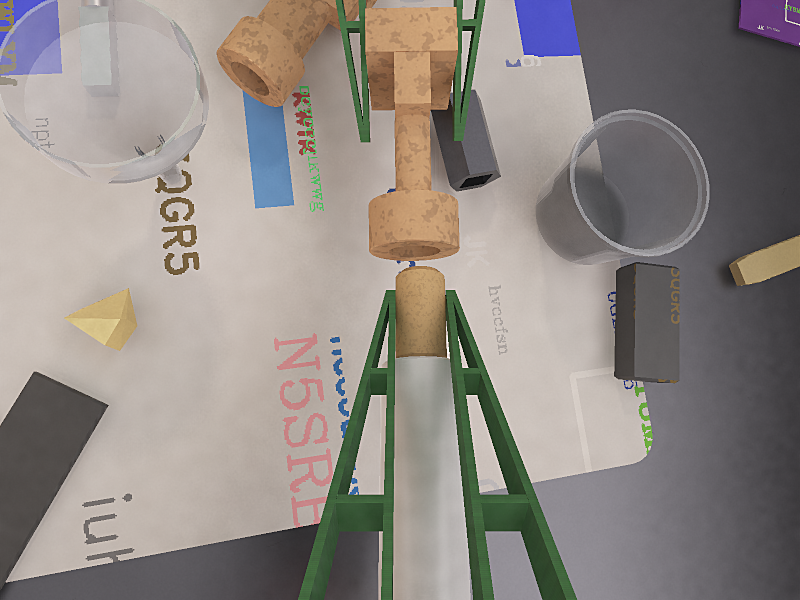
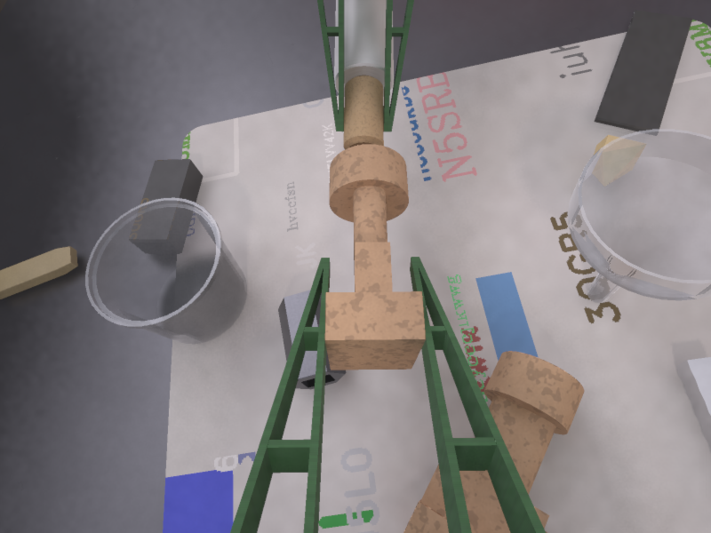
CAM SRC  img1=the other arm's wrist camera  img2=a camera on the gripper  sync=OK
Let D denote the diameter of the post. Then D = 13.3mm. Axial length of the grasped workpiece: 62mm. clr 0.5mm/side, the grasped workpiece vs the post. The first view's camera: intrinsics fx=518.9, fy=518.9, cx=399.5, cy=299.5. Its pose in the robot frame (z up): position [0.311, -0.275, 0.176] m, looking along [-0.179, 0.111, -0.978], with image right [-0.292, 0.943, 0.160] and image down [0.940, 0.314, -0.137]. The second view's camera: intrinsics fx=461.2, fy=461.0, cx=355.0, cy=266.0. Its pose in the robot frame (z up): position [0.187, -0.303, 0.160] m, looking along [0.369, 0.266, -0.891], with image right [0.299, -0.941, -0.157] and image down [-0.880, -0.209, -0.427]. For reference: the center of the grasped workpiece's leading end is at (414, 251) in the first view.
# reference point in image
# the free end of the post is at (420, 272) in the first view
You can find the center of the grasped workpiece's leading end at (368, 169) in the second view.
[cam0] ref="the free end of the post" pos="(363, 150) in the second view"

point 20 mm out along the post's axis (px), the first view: (419, 206)
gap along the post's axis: 6.5 mm

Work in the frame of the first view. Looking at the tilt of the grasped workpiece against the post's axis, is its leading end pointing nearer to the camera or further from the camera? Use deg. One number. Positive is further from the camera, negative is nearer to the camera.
10.5

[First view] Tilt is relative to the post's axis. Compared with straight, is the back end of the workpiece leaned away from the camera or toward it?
Toward the camera
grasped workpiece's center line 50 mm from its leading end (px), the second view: (371, 314)

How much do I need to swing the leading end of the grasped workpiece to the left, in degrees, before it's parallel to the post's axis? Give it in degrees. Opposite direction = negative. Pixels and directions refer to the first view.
0.7
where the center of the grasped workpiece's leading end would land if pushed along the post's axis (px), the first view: (414, 273)
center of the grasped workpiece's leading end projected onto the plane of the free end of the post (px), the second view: (368, 151)
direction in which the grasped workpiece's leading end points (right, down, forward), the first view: [0.02, 0.99, -0.14]

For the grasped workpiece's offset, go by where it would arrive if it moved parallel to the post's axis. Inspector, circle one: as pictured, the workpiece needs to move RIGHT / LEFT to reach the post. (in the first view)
Right

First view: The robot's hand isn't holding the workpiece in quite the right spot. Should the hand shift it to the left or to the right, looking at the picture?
It should shift it to the right.
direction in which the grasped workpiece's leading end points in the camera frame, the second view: [-0.01, -0.90, 0.43]
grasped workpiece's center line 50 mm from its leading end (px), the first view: (410, 82)
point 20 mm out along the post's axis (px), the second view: (363, 207)

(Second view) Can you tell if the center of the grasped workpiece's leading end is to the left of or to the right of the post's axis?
right
